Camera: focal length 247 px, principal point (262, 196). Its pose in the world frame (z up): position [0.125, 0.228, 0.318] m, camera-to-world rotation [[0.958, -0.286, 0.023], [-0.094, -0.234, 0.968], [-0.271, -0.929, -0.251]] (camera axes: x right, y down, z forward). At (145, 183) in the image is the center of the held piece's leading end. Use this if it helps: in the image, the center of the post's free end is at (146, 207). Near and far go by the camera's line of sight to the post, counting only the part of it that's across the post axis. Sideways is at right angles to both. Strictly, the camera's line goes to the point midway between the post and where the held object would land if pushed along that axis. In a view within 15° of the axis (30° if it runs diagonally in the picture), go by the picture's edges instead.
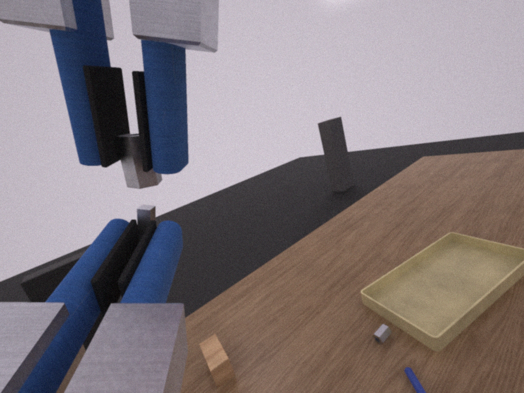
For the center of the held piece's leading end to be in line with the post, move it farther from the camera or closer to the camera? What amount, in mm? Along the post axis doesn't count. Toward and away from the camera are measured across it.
1.3 mm closer

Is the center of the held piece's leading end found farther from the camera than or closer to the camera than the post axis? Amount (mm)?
1.3 mm farther

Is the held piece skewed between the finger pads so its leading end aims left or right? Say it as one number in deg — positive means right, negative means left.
+8

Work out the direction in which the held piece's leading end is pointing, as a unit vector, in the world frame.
[-0.22, 0.12, -0.97]

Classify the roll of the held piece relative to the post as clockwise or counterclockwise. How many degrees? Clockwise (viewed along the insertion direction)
21° clockwise

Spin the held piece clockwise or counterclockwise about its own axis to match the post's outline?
counterclockwise

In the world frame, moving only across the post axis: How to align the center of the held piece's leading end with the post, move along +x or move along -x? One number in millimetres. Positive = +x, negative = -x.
+0.4

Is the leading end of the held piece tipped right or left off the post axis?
right

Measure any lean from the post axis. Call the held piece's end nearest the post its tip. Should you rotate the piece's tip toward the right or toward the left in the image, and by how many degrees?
Toward the left, 9°

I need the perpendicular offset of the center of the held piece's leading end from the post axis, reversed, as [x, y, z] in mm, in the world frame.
[0.4, -1.2, -0.2]

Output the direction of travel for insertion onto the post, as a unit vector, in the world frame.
[-0.37, 0.07, -0.93]

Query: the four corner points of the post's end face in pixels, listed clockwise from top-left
(136, 208), (142, 204), (155, 205), (149, 210)

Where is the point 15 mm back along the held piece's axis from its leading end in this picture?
(138, 152)

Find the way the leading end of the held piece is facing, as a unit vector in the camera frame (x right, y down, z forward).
[0.04, 0.94, 0.35]

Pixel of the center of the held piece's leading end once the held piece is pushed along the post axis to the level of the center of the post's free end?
(146, 206)

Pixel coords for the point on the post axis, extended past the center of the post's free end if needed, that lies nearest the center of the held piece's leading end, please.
(145, 184)

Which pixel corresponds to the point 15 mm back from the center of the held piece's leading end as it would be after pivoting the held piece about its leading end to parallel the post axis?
(144, 151)

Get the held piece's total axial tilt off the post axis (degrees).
9
